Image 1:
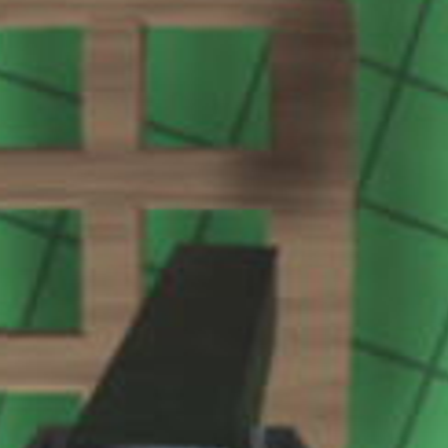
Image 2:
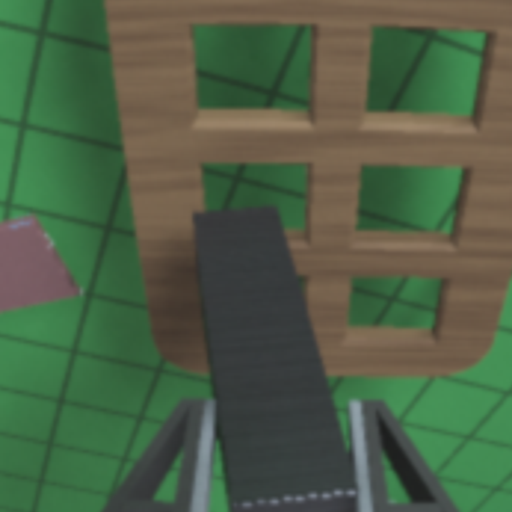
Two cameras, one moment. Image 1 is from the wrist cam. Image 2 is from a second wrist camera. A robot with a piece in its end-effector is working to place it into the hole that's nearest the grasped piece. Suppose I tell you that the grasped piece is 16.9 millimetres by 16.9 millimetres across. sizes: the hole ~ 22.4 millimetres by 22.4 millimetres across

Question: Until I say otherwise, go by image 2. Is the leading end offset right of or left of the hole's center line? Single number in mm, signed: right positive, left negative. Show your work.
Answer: Leading end at [236, 244], hole at [254, 206]
Gap along the axis ≈ 14.7 mm
Pushed straight in, it lands at [239, 197]
Its miss has a component of 15.5 px left
Scale that way ≈ 4.64 px/mm
Offset = 15.5 / 4.64 = 3.3 mm
=> -3.3
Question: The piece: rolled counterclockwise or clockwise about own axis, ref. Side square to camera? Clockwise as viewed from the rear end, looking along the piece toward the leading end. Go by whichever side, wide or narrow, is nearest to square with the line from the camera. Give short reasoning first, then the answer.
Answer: Across its leading end, its midline runs from [194, 248] to [277, 241]
Square to the camera, that would run from [195, 253] to [277, 236]
So it's rolled about 8° clockwise
=> clockwise
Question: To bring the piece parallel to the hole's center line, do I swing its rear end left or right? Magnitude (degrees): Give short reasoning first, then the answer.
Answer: Leading end at [236, 244]
50 mm back along its center line: [268, 404]
If it were straight, that would be at [224, 451]
The difference has a component of 41.4 px right
At about 6.07 px/mm, that's 41.4 / 6.07 = 6.8 mm
Its rear end leans asin(6.8 / 50) = 8° that way, so its leading end points left
=> 8° left
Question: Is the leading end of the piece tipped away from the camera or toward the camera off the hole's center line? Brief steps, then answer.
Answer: If it were straight, the piece would be seen about 44° from end-on
It's seen about 31° from end-on
Its rear end leans 44 - 31 = 13° toward the camera, so its leading end points away from the camera
=> away
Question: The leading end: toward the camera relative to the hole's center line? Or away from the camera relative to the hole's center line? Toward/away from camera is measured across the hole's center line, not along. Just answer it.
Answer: toward
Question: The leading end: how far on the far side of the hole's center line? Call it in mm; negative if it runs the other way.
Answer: -2.4
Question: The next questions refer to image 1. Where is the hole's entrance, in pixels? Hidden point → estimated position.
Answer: [205, 270]
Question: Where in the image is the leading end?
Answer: [227, 292]
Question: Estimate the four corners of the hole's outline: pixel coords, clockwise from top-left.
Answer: [143, 207], [268, 209], [266, 333], [142, 331]
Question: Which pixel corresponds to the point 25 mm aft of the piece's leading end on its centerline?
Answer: [209, 343]
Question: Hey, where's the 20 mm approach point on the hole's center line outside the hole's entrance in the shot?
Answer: [209, 278]
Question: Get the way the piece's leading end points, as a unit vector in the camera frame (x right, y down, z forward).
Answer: [0.15, -0.39, 0.91]
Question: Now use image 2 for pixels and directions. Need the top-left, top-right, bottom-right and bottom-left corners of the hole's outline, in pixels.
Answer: [199, 166], [307, 167], [304, 244], [205, 243]
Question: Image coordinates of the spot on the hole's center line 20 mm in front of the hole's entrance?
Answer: [251, 272]
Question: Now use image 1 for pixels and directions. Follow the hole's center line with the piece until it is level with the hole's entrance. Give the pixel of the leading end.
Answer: [223, 285]
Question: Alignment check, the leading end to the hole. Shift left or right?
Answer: left
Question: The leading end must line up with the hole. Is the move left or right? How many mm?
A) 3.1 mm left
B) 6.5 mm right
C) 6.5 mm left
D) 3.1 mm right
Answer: A
